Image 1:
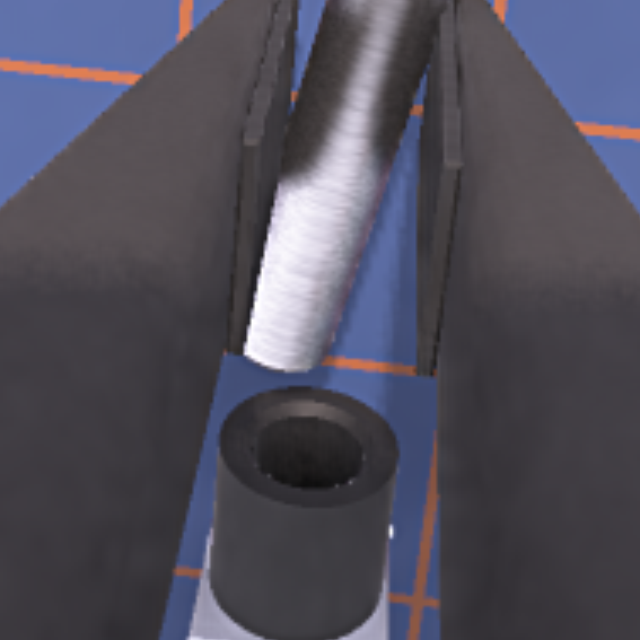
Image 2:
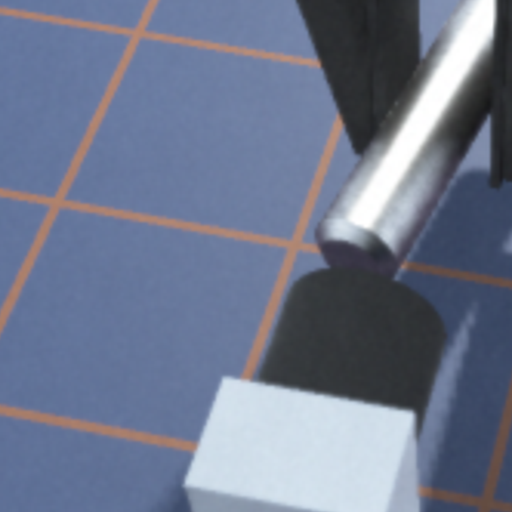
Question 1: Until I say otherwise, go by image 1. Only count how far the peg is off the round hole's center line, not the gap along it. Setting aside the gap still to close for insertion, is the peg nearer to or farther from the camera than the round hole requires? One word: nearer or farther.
farther
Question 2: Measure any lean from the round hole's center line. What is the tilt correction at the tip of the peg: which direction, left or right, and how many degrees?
Right, 11°
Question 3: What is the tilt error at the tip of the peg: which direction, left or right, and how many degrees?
Left, 11°
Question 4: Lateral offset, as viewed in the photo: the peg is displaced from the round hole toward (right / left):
Left
